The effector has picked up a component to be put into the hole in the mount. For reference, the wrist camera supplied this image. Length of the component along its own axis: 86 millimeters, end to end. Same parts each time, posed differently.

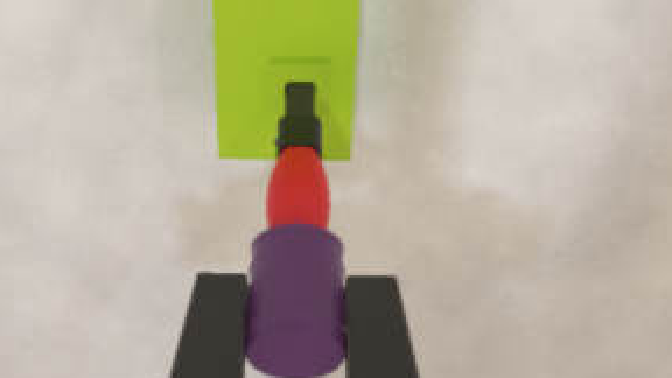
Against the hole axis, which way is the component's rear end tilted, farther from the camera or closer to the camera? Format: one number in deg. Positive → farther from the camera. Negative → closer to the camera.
0.0

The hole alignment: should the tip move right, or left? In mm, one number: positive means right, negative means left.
0.0

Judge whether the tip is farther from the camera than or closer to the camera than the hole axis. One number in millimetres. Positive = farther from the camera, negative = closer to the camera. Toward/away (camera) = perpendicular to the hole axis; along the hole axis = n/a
0.0
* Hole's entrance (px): (300, 90)
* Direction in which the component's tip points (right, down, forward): [0.01, -0.68, 0.73]

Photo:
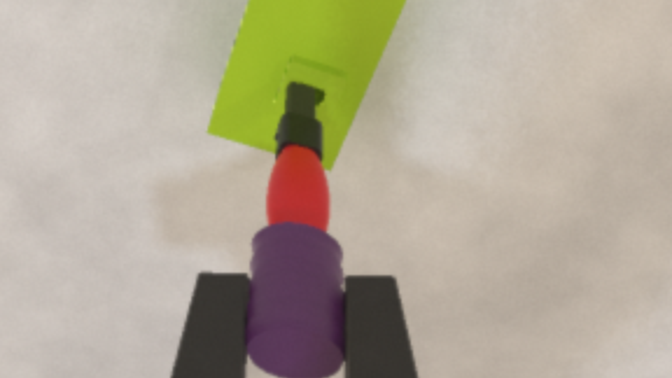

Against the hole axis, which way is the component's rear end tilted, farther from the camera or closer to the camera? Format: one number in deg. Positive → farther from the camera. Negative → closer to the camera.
-2.4

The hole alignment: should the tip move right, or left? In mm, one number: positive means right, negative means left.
2.1

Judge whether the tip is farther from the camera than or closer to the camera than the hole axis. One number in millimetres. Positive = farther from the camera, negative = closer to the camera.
-1.8
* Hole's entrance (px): (309, 94)
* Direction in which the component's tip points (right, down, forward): [0.01, -0.68, 0.73]

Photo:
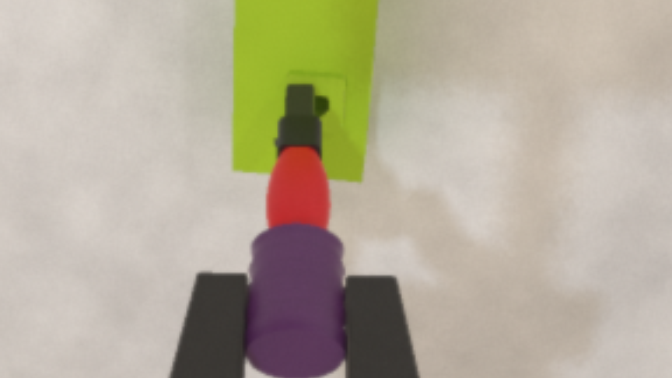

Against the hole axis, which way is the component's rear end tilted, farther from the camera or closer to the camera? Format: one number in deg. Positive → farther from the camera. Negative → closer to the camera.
5.1

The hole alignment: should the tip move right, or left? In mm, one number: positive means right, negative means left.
3.9

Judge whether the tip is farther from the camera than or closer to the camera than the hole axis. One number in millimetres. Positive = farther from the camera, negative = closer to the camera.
-3.3
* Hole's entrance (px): (314, 104)
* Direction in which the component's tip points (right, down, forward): [0.01, -0.68, 0.73]

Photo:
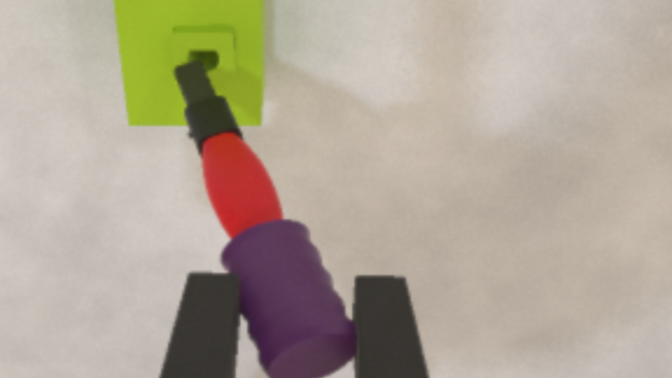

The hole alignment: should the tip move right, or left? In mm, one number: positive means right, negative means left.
2.9

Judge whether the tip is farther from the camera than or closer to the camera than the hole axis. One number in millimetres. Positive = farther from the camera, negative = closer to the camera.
1.1
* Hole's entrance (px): (203, 59)
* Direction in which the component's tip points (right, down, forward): [-0.31, -0.72, 0.62]

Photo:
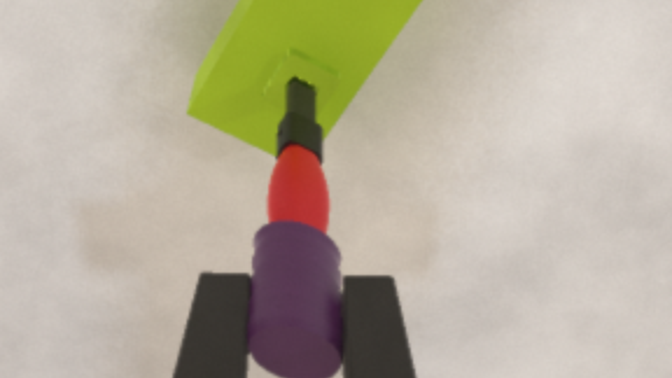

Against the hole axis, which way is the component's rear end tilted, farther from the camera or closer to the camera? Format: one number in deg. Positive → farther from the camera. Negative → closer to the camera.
-0.2

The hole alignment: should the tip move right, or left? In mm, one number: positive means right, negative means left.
0.1

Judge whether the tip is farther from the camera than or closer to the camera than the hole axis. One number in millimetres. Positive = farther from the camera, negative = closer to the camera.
0.0
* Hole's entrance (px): (301, 89)
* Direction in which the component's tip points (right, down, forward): [0.01, -0.68, 0.74]

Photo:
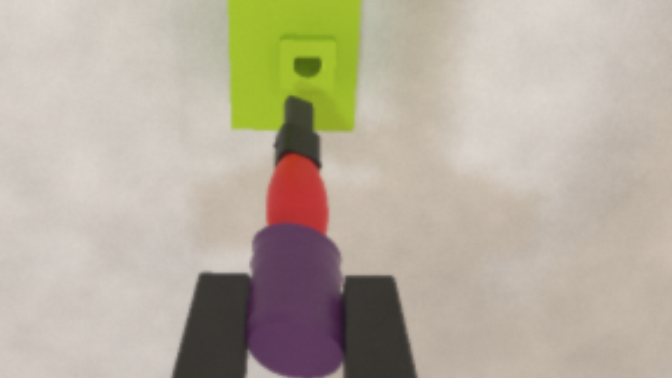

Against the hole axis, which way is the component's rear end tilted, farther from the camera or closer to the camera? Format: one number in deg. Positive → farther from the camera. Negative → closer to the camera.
-3.0

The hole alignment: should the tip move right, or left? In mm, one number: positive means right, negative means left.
2.1

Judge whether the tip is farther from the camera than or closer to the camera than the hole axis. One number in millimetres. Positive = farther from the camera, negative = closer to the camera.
0.7
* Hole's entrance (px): (307, 65)
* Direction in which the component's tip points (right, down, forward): [0.01, -0.64, 0.77]
